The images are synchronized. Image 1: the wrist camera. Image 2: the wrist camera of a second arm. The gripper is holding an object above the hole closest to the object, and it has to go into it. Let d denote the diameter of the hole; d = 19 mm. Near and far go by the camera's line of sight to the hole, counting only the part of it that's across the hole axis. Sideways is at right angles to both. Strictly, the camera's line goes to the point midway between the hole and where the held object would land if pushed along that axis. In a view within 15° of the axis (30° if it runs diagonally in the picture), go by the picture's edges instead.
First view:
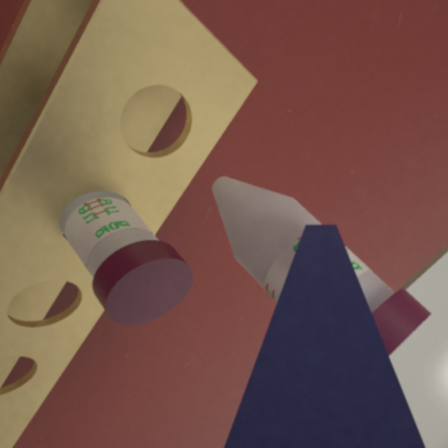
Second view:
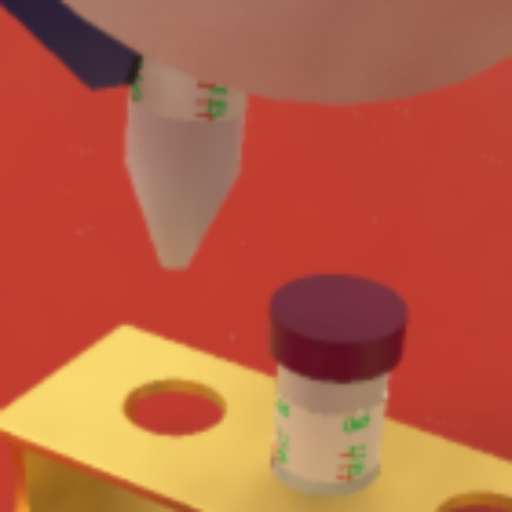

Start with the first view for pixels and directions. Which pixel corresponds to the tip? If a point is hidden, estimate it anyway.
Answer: (220, 185)
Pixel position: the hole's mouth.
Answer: (158, 123)
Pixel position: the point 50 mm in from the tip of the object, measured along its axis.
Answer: (378, 340)
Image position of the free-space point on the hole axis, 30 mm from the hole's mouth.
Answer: (224, 190)
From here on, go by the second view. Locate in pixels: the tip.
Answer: (174, 263)
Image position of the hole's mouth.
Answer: (174, 406)
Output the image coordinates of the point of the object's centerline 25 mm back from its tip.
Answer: (186, 110)
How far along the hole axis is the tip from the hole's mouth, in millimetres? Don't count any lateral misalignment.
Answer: 27.9 mm
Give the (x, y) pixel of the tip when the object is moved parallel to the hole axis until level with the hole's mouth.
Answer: (174, 406)
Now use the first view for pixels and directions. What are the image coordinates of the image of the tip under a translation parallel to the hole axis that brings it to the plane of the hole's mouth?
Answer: (159, 123)
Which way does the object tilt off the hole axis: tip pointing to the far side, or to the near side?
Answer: Near side
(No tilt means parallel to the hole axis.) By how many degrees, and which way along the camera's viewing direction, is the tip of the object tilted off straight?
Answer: 7° toward the camera
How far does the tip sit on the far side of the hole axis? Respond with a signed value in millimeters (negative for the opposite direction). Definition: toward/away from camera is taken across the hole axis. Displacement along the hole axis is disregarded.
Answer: 0.1
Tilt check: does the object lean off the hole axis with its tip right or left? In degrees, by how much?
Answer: 0°
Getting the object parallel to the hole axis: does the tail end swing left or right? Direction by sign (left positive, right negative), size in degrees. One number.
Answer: 0
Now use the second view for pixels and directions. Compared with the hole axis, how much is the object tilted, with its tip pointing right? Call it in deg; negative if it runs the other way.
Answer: -5
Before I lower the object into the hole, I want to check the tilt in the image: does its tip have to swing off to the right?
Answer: Yes
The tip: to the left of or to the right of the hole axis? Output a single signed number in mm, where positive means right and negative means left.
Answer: 0.0
